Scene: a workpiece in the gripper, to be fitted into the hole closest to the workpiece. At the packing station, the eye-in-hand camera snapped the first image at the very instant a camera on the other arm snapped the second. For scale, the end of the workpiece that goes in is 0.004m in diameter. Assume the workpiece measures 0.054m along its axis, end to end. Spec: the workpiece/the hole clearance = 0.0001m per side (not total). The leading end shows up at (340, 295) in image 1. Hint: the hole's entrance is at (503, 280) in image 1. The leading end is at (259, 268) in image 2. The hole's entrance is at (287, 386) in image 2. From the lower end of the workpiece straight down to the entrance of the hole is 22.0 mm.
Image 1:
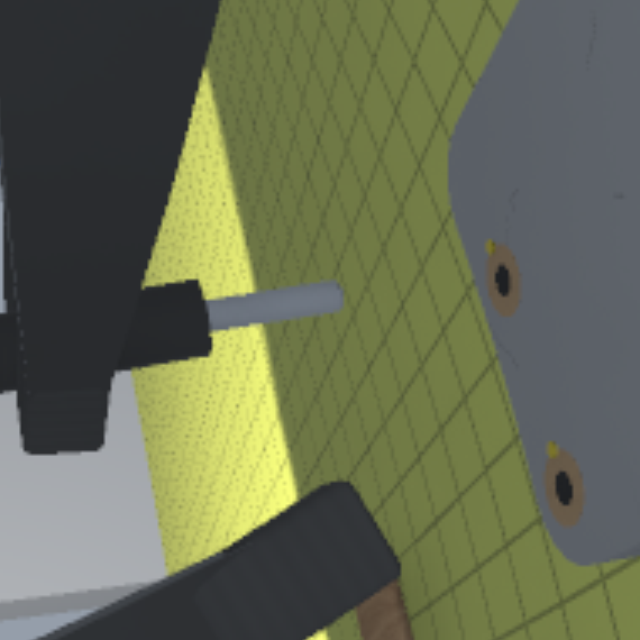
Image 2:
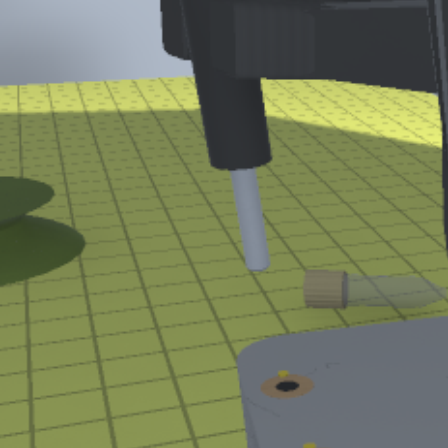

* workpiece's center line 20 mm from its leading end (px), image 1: (186, 319)
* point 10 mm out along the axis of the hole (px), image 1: (435, 285)
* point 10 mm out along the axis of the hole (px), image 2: (282, 335)
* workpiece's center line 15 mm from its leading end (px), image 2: (244, 179)
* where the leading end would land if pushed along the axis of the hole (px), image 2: (271, 385)
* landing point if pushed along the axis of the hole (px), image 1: (493, 282)
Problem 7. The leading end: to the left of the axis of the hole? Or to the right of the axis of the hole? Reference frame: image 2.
left
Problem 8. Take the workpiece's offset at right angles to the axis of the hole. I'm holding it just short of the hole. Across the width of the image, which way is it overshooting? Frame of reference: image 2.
To the left.
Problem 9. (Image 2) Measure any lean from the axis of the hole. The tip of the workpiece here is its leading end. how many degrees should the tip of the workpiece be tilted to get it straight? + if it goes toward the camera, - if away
+2°
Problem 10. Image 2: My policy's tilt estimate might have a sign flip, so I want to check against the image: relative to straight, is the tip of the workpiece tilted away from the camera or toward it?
The tip is tilted away from the camera.
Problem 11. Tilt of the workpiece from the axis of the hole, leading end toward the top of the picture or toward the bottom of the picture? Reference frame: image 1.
up
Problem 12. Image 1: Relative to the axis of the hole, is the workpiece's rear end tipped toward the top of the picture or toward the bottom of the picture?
down
